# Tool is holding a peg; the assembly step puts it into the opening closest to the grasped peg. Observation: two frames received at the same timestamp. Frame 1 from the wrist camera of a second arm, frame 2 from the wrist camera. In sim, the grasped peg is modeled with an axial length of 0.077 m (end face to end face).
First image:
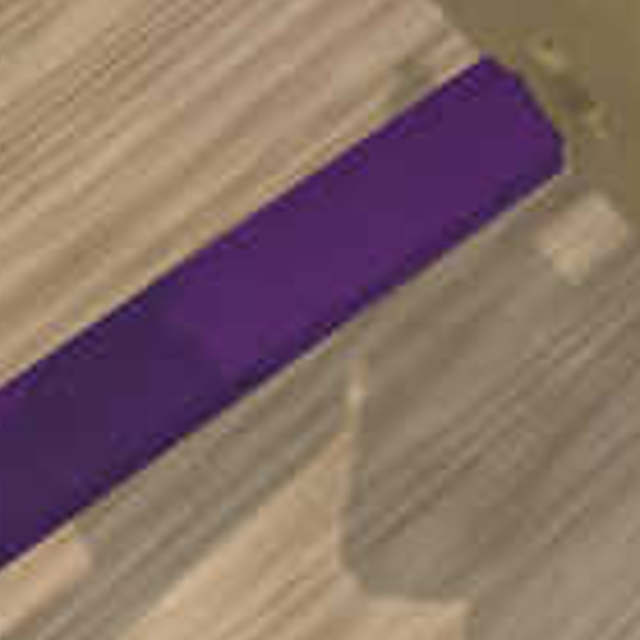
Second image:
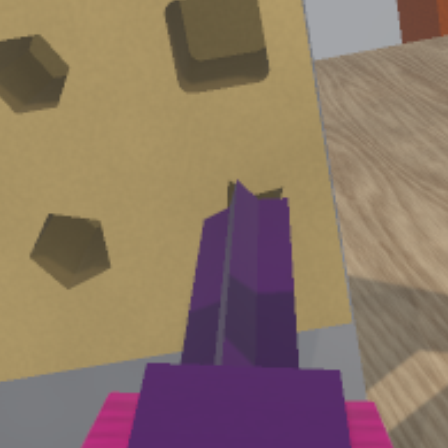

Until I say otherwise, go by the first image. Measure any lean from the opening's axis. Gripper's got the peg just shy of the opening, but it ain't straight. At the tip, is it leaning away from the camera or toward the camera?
Toward
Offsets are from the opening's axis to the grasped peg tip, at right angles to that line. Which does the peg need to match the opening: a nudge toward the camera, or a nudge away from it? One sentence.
It needs a nudge away from the camera.
